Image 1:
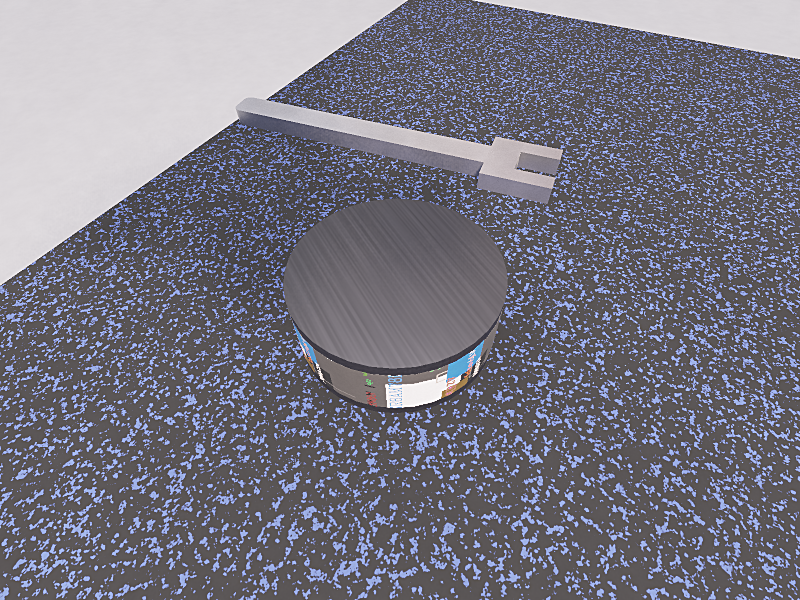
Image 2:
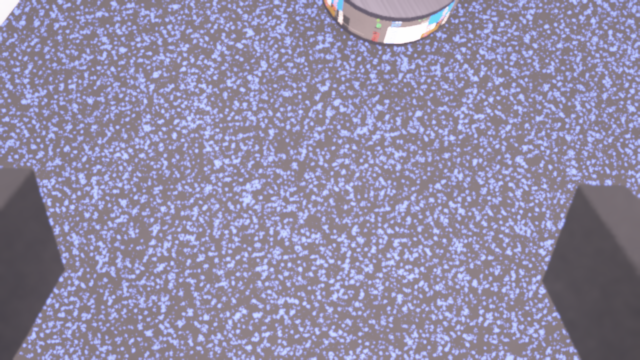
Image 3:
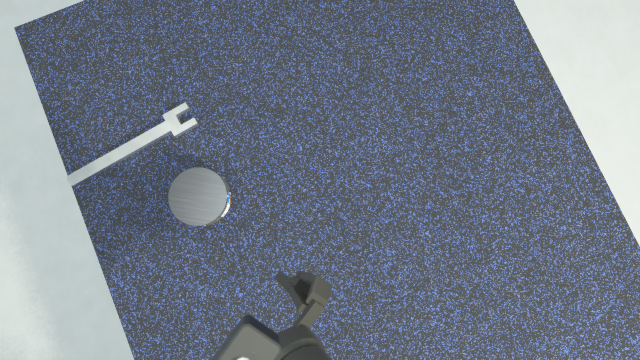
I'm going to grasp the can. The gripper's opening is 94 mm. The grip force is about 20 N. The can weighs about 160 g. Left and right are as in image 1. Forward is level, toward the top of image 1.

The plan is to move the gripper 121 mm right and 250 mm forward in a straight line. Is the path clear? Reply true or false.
true
